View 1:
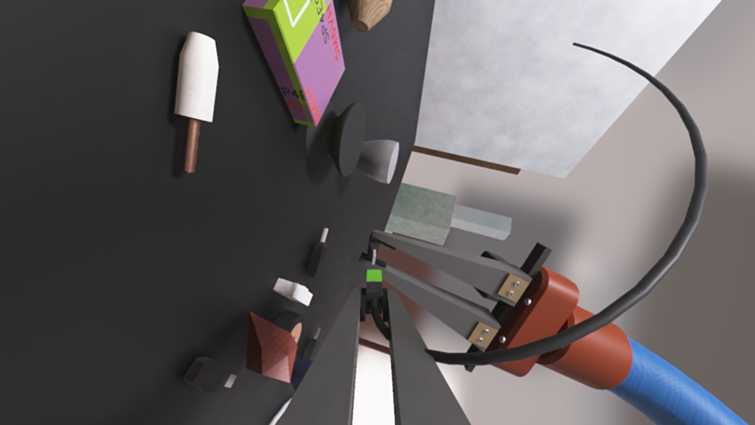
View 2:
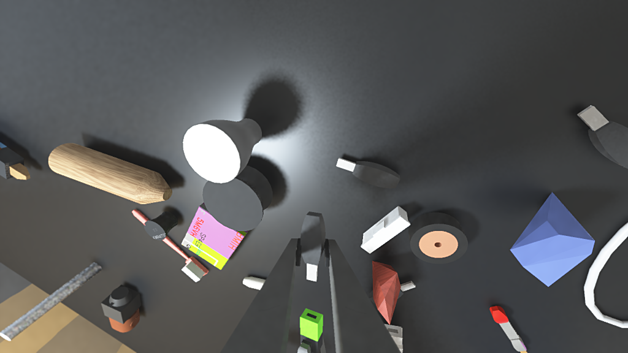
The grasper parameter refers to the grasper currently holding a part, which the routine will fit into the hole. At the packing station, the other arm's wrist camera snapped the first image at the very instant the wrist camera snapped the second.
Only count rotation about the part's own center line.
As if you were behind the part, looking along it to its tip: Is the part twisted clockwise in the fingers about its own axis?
Yes
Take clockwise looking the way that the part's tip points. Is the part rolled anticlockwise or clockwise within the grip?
Clockwise
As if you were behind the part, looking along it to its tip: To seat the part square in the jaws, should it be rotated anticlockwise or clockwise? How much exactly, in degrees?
17° anticlockwise
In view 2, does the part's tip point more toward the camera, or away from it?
Away
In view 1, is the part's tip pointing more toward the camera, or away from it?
Toward
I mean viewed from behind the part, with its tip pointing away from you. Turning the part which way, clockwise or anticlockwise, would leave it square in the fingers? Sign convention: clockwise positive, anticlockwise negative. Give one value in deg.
-17
